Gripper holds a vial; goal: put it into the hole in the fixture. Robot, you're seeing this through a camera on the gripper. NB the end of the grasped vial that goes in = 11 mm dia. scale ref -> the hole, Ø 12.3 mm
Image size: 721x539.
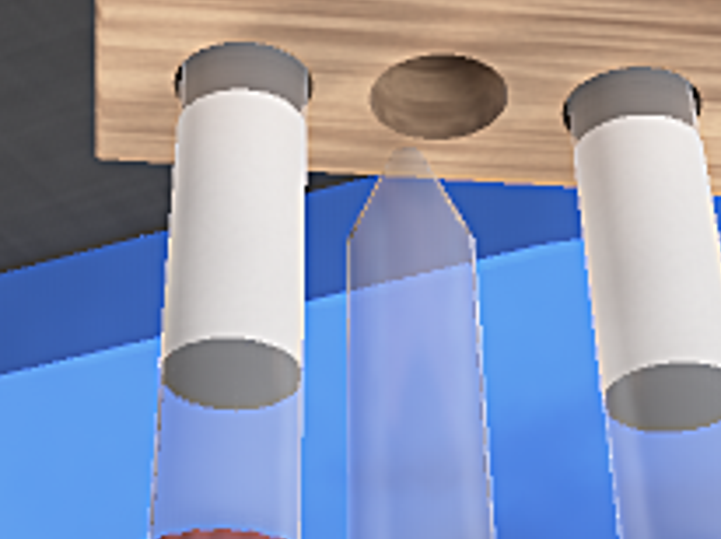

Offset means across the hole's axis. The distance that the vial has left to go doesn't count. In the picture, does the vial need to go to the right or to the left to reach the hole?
It needs to go to the right.
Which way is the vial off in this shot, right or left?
It's off to the left.
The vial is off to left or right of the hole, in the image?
Left
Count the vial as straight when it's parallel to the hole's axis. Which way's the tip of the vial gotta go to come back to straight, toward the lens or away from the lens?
Toward
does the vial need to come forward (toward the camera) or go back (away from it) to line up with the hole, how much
forward, 5 mm
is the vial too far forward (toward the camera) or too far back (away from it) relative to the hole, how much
too far back, 5 mm
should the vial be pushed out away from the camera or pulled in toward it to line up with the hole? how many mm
pulled in toward the camera, 5 mm
